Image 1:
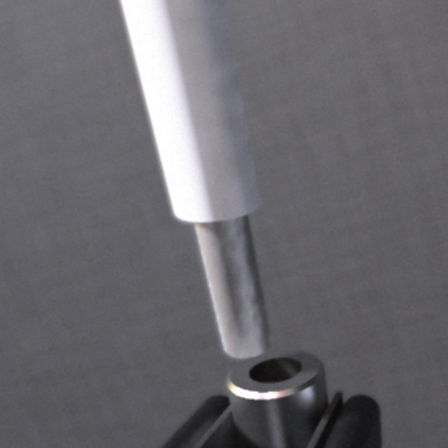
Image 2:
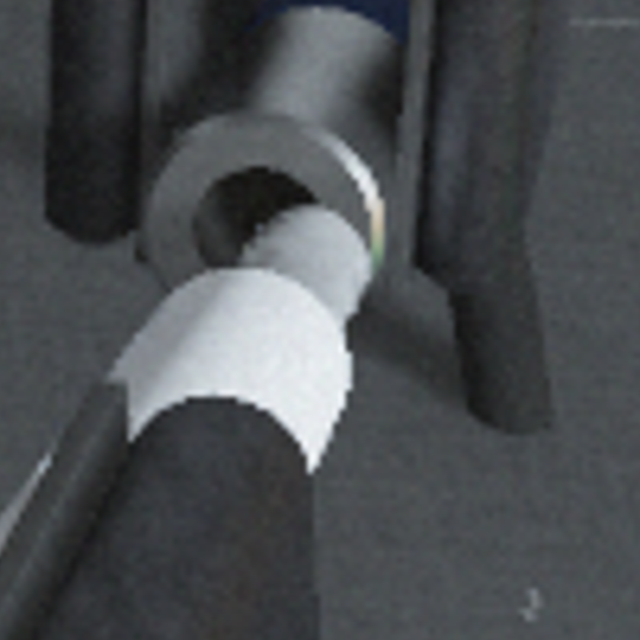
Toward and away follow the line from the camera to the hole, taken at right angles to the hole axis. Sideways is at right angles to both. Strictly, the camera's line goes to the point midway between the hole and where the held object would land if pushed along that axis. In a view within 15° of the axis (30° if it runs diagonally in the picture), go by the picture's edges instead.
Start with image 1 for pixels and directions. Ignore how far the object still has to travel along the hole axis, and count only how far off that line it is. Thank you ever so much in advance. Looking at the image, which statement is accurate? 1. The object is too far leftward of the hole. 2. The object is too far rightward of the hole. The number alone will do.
1
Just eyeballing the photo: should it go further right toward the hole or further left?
It should go further right.
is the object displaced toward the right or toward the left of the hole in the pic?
toward the left
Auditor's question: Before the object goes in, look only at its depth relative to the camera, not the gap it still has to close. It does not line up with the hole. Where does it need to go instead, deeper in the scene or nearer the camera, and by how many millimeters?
Nearer the camera, 1 mm
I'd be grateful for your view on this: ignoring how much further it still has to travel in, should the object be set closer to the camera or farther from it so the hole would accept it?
closer
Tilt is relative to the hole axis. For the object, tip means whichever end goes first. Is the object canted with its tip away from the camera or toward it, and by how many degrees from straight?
Tip away from the camera, 5°
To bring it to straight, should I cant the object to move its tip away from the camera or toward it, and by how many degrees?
Tip toward the camera, 5°
